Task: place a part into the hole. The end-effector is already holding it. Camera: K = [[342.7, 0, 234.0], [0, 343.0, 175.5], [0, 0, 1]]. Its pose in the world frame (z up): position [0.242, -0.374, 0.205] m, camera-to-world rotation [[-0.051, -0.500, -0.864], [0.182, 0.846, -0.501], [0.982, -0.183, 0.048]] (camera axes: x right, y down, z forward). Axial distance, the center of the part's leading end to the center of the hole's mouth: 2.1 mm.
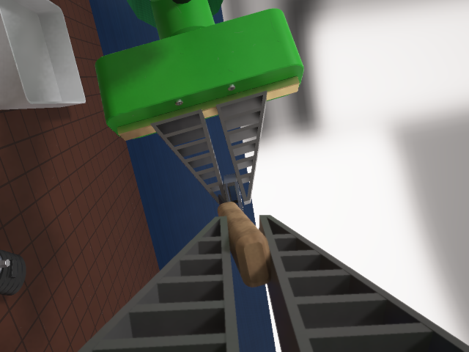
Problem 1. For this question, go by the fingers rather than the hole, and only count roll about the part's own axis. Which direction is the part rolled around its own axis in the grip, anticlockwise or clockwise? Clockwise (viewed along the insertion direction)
Anticlockwise

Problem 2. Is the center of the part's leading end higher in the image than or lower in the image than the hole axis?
Lower

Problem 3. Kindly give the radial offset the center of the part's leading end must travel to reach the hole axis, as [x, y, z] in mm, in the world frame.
[0.8, -0.2, 8.1]

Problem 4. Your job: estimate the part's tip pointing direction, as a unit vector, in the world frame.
[-0.81, -0.58, -0.07]

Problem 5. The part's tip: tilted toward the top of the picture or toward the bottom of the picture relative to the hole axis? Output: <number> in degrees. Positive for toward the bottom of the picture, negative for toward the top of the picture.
6

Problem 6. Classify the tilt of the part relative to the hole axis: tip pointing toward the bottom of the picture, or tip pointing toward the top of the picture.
Down

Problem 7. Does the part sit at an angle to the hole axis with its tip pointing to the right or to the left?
Left

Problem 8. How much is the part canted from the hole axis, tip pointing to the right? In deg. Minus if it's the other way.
-6

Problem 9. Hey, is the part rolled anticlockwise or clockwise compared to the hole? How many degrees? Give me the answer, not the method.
0°

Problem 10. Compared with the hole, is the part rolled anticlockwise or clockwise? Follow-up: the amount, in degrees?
0°

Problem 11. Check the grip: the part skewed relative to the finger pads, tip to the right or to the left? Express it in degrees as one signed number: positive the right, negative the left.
-4

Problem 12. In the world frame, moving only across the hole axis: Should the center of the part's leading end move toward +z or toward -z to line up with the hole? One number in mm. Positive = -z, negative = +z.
-8.1
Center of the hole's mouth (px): [233, 198]
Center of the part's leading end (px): [220, 203]
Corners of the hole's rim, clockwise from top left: [227, 186], [234, 185], [239, 210], [232, 211]
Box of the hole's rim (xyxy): [227, 185, 239, 211]
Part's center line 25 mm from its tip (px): [224, 210]
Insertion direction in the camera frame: [-0.02, -0.17, 0.98]
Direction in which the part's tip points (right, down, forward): [-0.13, -0.07, 0.99]
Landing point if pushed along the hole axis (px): [220, 202]
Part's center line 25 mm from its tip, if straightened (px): [219, 215]
